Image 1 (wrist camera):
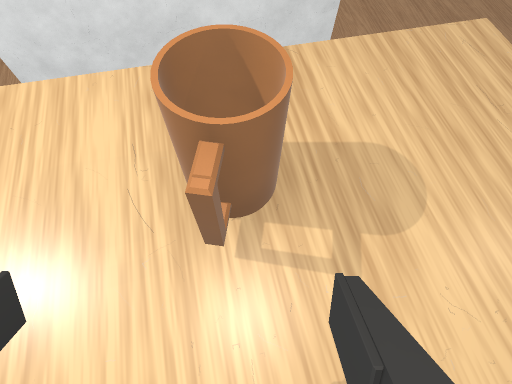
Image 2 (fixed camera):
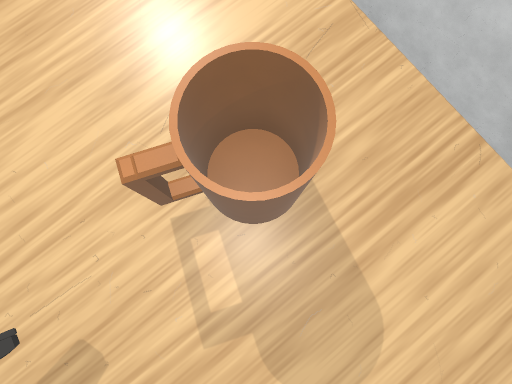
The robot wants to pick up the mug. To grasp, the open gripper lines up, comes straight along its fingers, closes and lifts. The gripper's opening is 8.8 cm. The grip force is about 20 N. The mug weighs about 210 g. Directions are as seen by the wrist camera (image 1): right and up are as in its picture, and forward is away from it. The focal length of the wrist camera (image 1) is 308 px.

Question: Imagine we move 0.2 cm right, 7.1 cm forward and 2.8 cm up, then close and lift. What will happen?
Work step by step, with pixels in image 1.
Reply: Open fingertips: [130, 195] and [301, 197]
Their height above the table: 6.6 cm
Way in: clear.
The fingers overlap it by 2.2 cm from their tips.
Width at the pads: 1.2 cm
Once gripped, the pads press on it head-on.
Weight: about 210 g
Center of mass: [227, 149]
The pads can hold that.
Answer: It's held firmly, and lifts cleanly.

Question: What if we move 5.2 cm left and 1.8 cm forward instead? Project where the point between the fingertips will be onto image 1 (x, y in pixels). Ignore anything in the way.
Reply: [38, 278]

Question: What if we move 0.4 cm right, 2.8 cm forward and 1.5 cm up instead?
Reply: [206, 231]
